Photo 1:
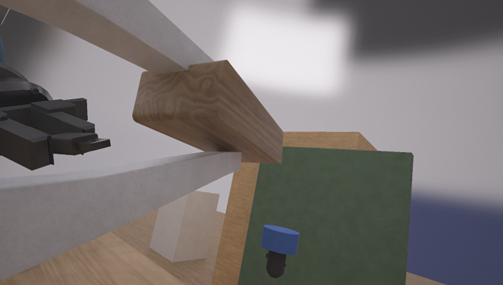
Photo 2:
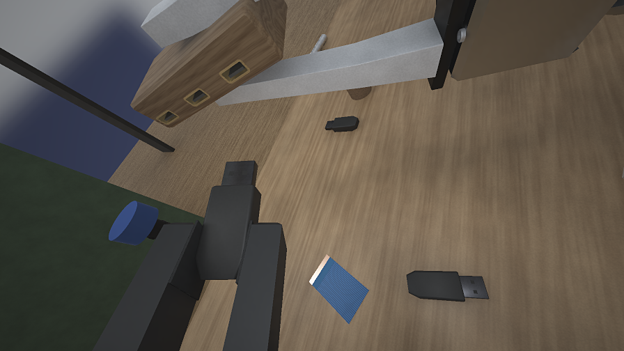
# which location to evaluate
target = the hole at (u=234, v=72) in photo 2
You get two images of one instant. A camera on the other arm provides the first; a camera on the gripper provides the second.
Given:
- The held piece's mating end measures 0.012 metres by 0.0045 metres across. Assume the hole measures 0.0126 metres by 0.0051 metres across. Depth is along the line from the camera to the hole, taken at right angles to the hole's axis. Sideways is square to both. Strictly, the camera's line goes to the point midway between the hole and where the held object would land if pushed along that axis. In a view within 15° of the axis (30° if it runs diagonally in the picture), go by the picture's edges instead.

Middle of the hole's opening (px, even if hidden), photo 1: (169, 122)
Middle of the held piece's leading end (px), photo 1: (101, 144)
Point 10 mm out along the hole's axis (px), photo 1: (153, 123)
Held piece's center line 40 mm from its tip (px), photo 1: (54, 142)
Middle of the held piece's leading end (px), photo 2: (242, 163)
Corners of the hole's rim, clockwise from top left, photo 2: (221, 74), (239, 61), (248, 70), (229, 82)
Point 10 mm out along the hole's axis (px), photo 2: (230, 87)
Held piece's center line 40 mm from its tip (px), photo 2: (223, 269)
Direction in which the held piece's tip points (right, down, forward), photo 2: [-0.01, -0.88, 0.47]
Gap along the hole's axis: 43 mm
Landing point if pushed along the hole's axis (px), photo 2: (254, 89)
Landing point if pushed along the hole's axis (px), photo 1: (163, 145)
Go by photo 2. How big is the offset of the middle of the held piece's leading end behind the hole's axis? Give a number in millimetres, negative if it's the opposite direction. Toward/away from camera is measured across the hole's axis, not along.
6
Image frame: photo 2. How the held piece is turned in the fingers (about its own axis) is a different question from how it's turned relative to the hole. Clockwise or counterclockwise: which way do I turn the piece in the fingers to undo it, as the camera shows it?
clockwise
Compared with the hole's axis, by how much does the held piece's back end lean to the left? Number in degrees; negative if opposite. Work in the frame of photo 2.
1
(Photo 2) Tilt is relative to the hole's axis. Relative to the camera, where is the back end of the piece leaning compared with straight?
Toward the camera
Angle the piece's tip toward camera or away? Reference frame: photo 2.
toward
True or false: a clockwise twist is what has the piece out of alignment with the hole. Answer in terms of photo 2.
True
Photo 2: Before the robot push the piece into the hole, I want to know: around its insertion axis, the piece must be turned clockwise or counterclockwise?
Counterclockwise
